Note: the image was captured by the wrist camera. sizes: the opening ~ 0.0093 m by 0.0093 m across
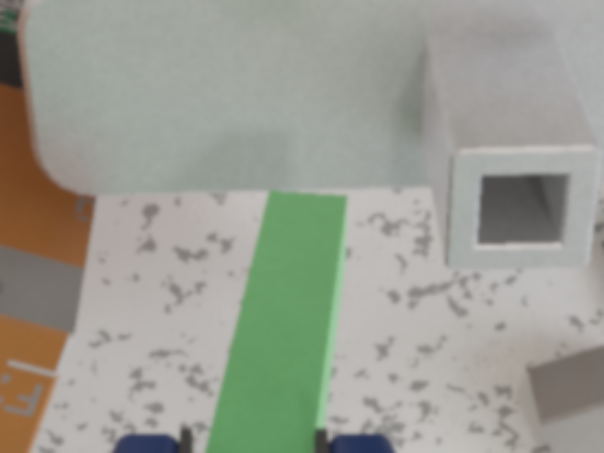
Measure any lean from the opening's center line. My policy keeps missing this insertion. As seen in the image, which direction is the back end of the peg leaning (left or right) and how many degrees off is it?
Left, 5.4 degrees

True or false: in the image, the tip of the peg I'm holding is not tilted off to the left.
True

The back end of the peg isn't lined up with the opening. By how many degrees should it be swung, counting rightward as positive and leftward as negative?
+5.4°

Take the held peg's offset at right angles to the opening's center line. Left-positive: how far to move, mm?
-22.6 mm

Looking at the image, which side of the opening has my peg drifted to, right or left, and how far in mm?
Left, 22.6 mm

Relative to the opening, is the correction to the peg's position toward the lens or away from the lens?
Away from the lens

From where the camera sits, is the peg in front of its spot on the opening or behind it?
in front

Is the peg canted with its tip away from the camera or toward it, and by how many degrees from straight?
Tip away from the camera, 8.2°

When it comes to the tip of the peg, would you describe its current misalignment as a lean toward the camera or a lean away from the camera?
Away
